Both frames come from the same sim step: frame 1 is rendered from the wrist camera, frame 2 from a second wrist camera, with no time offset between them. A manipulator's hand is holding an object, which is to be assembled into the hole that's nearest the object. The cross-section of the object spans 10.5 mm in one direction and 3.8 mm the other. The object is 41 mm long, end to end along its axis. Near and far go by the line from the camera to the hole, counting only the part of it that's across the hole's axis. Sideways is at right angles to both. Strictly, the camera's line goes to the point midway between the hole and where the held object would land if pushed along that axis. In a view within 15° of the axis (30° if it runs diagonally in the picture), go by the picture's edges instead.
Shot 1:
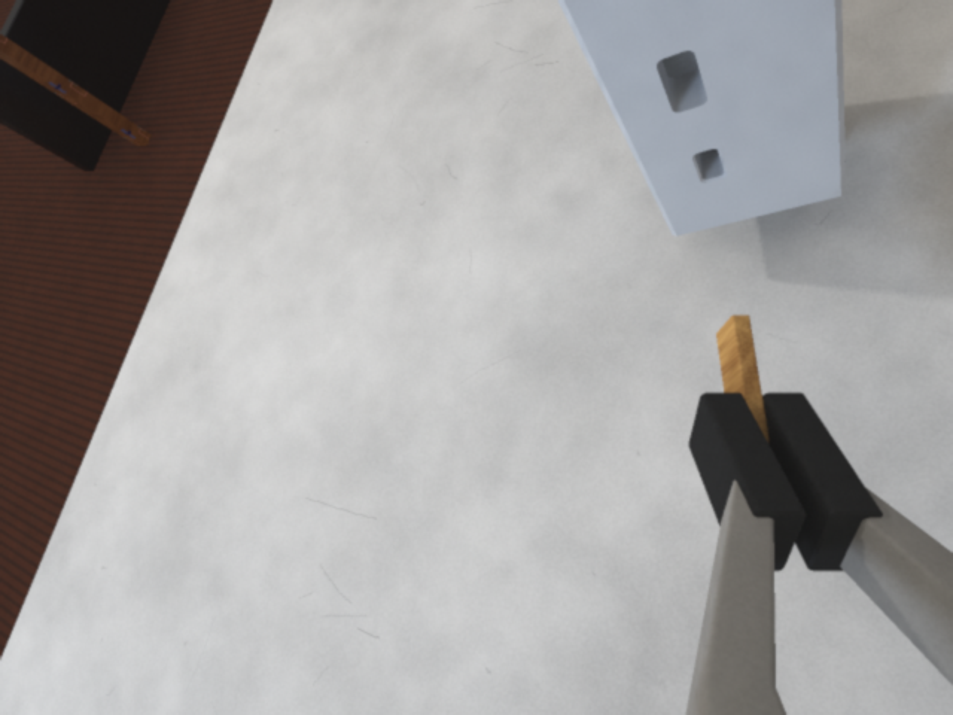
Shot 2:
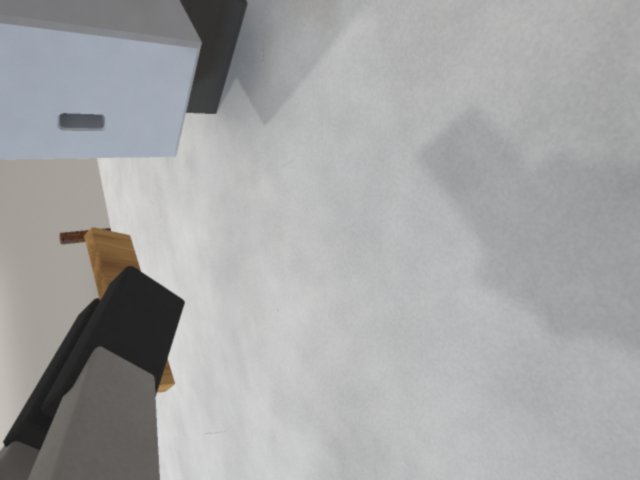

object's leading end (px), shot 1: (732, 325)
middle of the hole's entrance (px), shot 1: (710, 166)
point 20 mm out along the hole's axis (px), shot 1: (720, 238)
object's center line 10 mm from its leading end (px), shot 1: (738, 368)
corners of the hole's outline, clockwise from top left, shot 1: (693, 155), (717, 148), (725, 176), (703, 182)
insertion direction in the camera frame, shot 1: [0.00, -0.94, 0.35]
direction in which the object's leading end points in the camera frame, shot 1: [0.00, -0.94, 0.35]
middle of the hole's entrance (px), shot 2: (83, 122)
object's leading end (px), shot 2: (108, 235)
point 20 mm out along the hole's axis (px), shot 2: (96, 170)
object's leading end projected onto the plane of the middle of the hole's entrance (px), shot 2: (76, 122)
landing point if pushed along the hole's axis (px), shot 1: (708, 162)

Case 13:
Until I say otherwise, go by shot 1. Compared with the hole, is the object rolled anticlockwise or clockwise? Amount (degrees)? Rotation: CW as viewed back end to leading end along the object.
28° clockwise

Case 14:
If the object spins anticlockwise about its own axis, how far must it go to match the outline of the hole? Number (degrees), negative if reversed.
28

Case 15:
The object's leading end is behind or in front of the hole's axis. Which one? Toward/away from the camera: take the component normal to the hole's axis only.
in front

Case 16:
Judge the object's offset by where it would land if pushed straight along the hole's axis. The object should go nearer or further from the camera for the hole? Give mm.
Further, 1.6 mm.

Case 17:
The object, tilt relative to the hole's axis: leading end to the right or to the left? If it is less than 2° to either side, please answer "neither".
neither
